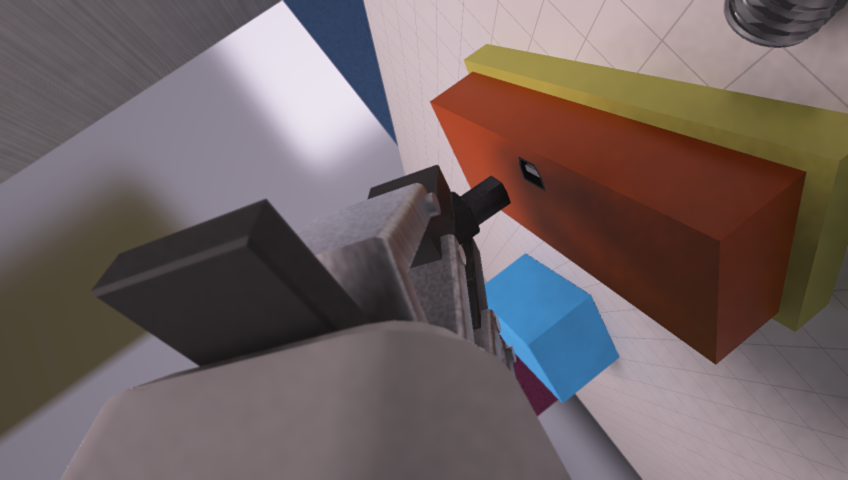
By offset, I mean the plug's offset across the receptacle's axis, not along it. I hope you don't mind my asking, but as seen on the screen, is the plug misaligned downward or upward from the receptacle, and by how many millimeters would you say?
Upward, 1.7 mm
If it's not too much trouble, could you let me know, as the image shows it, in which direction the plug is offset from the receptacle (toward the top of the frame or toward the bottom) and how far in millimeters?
Toward the top of the frame, 1.7 mm
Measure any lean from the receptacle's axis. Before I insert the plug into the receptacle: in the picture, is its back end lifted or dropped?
Lifted
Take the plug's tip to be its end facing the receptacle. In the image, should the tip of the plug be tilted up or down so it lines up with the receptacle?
up
